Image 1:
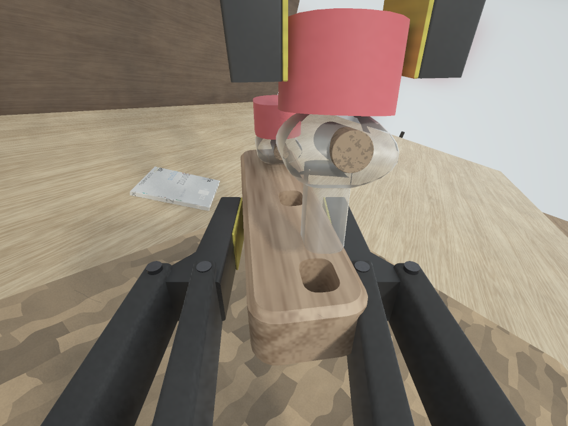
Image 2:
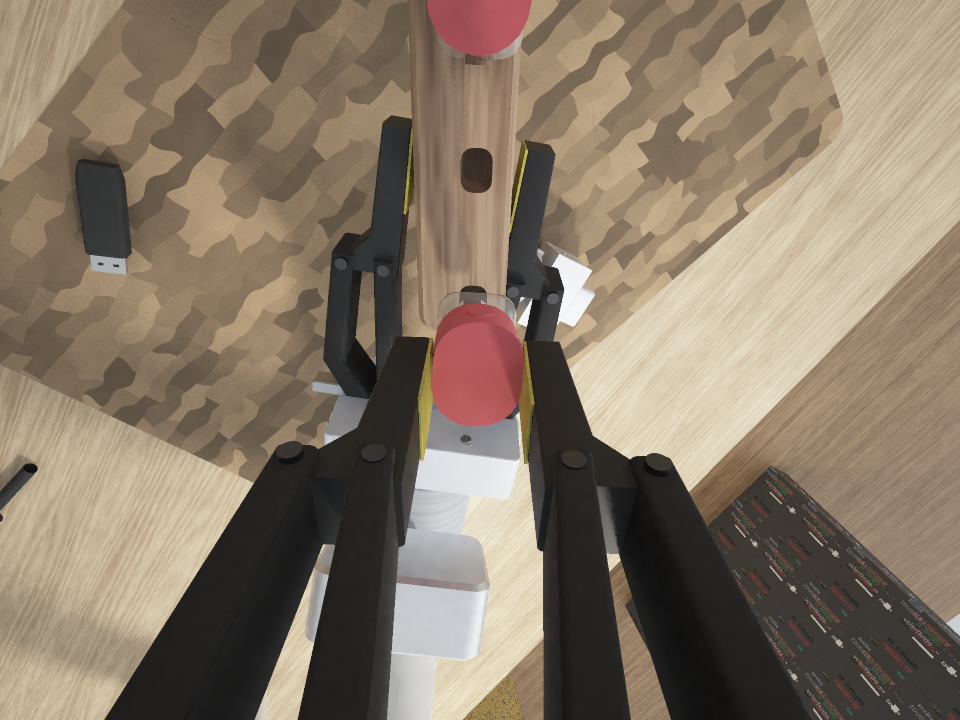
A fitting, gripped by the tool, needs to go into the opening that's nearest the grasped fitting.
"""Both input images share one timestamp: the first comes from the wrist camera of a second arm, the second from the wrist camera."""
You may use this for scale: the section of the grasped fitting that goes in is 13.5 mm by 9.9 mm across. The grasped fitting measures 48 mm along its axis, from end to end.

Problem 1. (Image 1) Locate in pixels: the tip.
(321,241)

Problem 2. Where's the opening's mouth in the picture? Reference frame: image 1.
(318,274)

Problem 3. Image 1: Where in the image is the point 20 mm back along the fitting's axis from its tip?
(327,165)

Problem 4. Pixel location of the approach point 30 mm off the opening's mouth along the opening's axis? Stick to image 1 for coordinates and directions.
(325,174)

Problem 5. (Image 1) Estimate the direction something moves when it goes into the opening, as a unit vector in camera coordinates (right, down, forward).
[0.00, 0.87, 0.50]

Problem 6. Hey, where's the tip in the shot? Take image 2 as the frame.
(472,317)

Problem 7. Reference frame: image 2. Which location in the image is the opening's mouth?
(472,303)

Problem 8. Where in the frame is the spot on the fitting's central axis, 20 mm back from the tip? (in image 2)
(474,337)

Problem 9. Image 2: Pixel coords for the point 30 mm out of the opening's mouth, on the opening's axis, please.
(470,343)

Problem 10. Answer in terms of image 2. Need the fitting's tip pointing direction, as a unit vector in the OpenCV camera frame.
[-0.04, -0.38, 0.92]

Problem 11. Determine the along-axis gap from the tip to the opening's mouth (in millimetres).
11

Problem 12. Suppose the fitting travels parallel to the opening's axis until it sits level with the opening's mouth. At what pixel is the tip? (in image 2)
(472,303)

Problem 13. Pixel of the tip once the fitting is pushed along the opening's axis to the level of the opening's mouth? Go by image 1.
(318,274)

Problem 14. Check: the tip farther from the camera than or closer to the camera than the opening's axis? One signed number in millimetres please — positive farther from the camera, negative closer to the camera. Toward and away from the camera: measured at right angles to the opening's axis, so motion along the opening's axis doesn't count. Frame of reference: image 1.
0

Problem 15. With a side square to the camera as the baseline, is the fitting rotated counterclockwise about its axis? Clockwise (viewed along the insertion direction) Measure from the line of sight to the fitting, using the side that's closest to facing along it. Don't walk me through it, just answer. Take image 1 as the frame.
yes

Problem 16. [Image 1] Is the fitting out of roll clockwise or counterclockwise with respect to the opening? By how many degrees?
3° clockwise

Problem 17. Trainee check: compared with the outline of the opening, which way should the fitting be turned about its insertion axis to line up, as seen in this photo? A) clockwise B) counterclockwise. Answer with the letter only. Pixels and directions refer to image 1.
B

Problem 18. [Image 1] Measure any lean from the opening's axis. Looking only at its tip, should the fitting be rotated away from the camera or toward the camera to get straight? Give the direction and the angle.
Away from the camera, 9°

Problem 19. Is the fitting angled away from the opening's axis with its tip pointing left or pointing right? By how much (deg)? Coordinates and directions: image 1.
1° left

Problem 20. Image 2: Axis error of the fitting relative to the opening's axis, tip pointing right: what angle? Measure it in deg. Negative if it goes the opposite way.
-3

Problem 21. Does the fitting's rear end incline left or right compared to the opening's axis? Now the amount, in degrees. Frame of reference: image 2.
3° right
